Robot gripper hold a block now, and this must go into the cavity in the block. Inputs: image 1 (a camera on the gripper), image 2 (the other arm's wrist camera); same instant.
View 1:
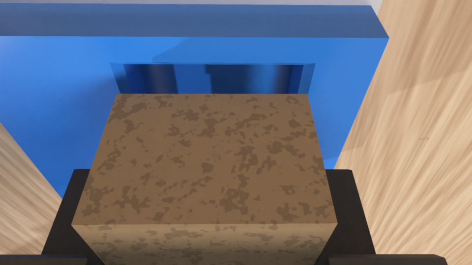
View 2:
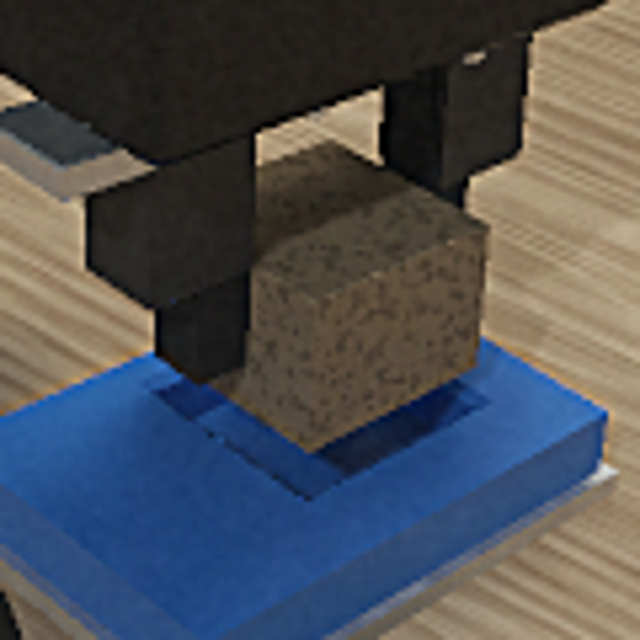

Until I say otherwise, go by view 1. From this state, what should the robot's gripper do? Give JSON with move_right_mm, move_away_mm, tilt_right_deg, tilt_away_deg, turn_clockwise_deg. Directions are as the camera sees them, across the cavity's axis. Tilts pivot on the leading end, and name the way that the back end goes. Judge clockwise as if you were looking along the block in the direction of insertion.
{"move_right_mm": -0.1, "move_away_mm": 0.0, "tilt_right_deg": 0, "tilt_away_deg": 0, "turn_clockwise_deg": 0}
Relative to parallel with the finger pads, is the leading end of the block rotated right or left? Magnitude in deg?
0 degrees
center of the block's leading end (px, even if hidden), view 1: (215, 150)
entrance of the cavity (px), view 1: (216, 130)
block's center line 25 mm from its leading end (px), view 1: (212, 246)
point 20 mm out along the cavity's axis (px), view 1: (213, 195)
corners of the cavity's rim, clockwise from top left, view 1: (120, 69), (305, 70), (282, 172), (154, 172)
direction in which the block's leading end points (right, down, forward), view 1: [-0.01, -0.75, 0.66]
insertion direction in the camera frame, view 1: [-0.01, -0.76, 0.65]
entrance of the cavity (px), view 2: (316, 392)
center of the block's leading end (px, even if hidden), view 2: (317, 360)
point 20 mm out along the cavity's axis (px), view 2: (319, 298)
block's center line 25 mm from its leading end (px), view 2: (322, 238)
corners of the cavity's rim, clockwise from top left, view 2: (152, 383), (324, 306), (477, 400), (307, 491)
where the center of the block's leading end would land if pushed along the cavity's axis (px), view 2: (316, 392)
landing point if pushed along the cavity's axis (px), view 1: (216, 130)
